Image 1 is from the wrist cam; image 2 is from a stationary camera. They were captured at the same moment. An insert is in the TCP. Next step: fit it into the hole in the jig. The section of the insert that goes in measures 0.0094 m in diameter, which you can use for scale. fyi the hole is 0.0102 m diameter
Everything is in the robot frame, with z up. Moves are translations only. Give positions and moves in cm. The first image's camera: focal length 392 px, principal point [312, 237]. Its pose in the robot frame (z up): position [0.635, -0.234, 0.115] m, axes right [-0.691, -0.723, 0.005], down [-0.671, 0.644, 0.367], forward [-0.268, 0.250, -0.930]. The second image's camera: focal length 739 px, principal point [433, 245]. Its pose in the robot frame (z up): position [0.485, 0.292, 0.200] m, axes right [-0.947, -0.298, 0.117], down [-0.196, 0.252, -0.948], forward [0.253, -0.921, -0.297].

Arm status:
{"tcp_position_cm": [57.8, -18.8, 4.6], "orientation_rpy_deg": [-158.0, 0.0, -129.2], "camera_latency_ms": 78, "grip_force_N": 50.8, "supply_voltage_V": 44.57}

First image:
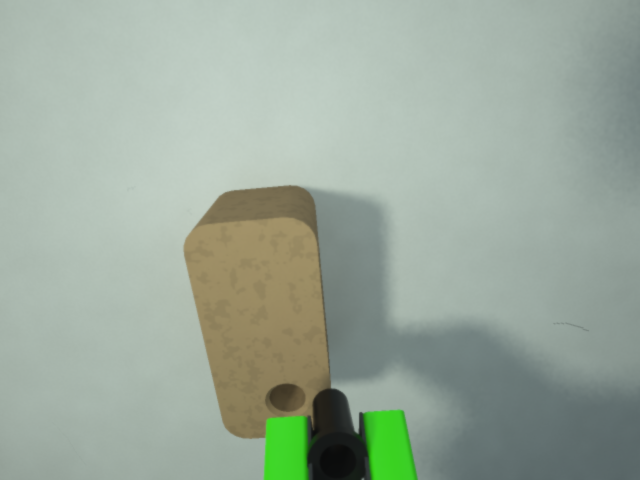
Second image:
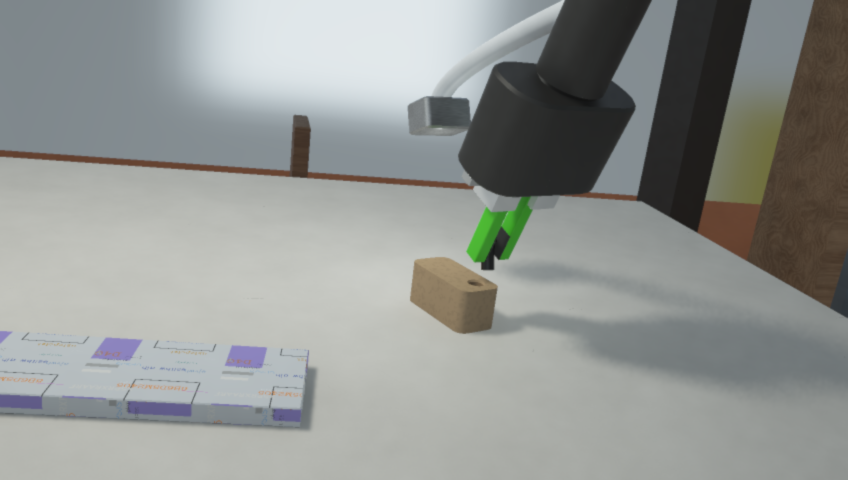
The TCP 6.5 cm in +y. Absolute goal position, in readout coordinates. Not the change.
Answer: [57.8, -12.3, 4.6]
